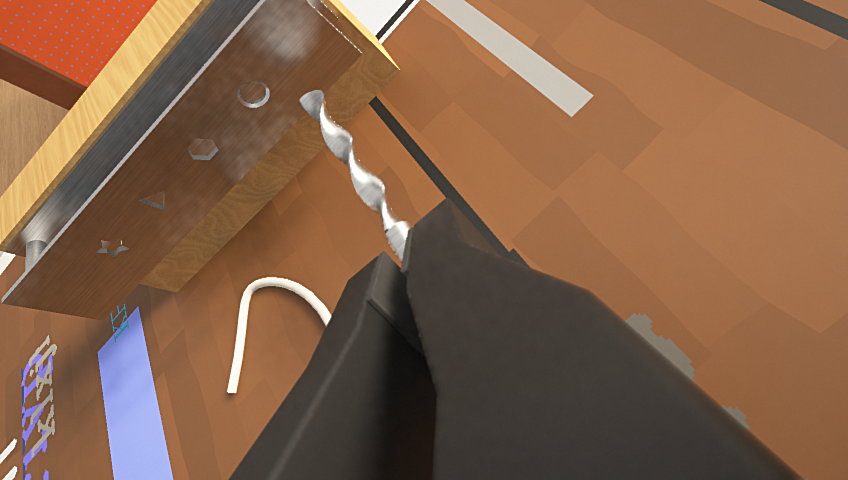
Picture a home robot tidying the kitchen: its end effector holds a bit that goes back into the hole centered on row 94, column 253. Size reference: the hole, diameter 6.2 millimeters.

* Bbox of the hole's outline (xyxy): [240, 82, 266, 105]
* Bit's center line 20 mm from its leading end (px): [349, 155]
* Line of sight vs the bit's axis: 46°
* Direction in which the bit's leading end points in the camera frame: [-0.51, -0.76, 0.41]
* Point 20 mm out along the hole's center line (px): [274, 145]
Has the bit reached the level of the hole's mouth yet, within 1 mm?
No
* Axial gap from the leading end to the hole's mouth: 9.3 mm
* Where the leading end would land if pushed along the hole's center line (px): [299, 74]
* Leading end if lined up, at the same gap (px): [263, 116]
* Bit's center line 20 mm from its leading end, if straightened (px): [338, 149]
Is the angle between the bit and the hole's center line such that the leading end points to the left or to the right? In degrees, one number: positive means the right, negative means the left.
-5
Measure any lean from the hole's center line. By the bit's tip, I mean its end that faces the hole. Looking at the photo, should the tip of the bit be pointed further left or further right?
It should be pointed further right.
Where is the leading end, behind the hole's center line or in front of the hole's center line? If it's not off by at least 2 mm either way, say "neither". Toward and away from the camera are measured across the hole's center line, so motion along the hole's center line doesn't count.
neither
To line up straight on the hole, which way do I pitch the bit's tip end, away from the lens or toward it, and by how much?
Away from the lens, 9°
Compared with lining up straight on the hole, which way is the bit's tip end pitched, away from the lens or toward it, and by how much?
Toward the lens, 9°
